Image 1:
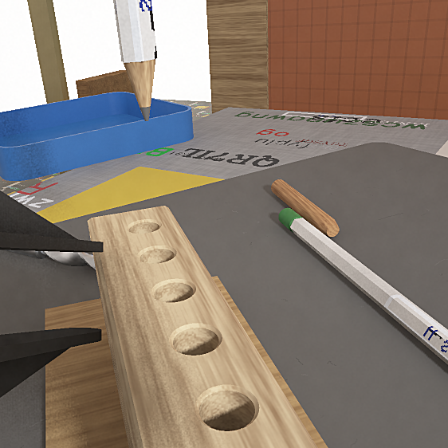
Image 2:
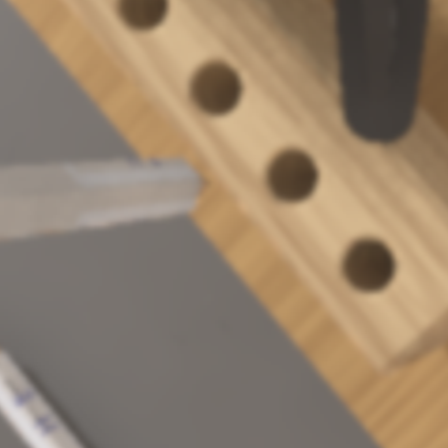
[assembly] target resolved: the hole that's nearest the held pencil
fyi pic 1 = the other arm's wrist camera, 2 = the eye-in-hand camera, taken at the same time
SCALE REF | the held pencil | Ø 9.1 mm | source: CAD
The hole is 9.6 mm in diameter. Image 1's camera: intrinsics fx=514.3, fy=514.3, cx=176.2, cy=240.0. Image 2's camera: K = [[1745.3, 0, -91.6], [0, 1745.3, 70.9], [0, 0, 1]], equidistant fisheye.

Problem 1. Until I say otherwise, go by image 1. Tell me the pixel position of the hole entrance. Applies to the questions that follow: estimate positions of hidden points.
x=156, y=254
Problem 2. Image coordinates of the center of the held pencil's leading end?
x=146, y=120
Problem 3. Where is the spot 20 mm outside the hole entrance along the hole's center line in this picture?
x=149, y=186
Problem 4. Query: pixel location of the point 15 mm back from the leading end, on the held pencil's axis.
x=138, y=56
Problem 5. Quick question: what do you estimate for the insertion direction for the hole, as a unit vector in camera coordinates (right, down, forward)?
[0.08, 0.90, 0.43]
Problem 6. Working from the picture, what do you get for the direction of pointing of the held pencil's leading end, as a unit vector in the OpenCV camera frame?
[0.10, 0.90, 0.42]
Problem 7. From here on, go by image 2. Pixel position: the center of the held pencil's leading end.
x=207, y=183
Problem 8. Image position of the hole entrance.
x=291, y=176
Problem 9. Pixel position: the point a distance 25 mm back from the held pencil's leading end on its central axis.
x=146, y=189
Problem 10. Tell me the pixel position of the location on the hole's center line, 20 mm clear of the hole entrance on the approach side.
x=253, y=180
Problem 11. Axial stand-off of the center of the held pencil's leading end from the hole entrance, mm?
37.1 mm
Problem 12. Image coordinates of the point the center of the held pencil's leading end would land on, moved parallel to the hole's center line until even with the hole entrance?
x=283, y=175
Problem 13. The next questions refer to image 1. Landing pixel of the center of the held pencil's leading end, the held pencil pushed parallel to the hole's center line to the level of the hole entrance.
x=161, y=255
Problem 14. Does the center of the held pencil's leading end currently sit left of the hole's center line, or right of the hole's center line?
Right
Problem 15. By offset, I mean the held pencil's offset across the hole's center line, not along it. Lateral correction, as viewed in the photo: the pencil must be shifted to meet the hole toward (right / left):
Left
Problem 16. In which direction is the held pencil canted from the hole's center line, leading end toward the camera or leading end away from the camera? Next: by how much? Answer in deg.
1° toward
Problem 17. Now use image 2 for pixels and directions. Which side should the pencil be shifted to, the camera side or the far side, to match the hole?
The camera side, 1.5 mm.
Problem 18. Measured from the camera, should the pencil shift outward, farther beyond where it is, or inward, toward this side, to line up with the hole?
Inward
